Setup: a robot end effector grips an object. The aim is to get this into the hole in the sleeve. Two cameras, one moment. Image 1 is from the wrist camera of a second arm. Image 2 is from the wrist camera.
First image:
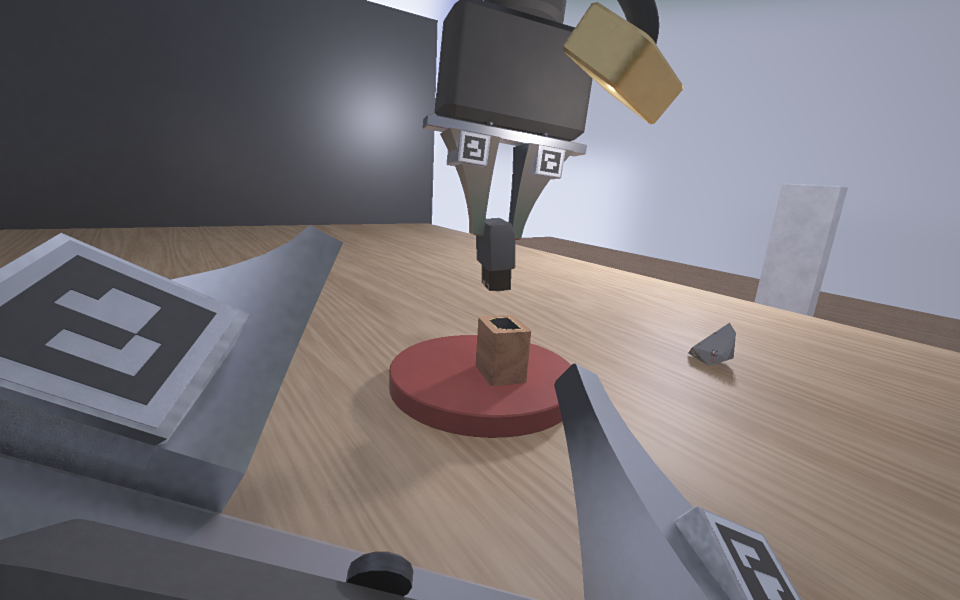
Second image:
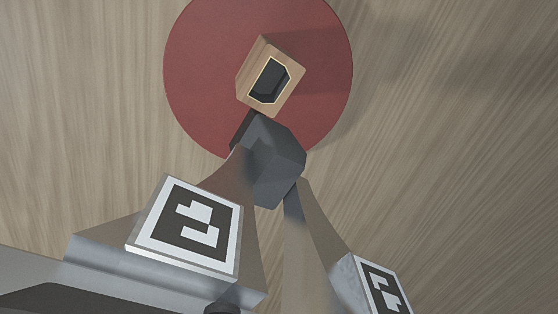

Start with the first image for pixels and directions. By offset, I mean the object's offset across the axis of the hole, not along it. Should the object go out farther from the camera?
No
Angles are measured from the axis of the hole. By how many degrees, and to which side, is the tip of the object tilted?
4° to the right
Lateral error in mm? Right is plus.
-7 mm
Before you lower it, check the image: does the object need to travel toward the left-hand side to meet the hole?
No
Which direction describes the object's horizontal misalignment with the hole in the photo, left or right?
Left
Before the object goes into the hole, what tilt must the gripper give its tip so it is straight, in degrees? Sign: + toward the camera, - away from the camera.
+6°
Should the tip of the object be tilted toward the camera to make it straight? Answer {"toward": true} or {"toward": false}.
{"toward": true}
